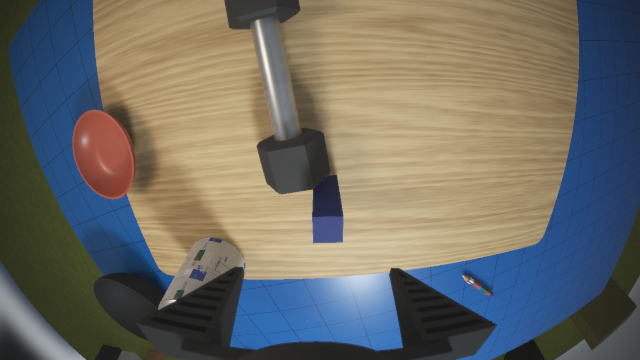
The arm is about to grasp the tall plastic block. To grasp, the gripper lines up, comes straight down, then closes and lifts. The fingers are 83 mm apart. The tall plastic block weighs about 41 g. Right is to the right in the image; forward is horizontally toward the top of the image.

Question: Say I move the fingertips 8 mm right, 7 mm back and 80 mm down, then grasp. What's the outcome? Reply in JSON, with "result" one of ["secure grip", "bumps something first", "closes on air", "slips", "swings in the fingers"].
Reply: {"result": "secure grip"}

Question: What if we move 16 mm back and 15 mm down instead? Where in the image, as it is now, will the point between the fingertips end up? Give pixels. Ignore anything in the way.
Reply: [317, 274]

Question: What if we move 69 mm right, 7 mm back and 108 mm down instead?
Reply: [391, 195]

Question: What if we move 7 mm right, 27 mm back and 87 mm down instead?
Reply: [325, 226]

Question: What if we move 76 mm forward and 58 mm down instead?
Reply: [316, 113]

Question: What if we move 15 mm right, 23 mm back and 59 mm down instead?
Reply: [336, 242]

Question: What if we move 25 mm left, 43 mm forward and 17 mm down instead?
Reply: [269, 190]

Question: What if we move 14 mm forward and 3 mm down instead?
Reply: [316, 250]
